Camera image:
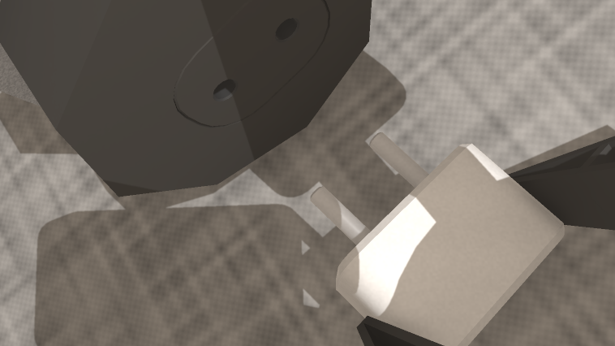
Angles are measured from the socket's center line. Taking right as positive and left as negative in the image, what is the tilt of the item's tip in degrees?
-7°
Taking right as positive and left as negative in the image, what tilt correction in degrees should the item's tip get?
7°
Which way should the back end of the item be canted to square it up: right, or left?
It should be canted left.
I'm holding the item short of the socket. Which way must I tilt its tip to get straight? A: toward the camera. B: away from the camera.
B
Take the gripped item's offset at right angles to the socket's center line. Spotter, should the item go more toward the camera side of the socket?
Yes
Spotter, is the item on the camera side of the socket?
No
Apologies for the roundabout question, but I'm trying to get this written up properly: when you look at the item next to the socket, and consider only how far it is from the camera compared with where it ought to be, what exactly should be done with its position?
Move it closer to the camera
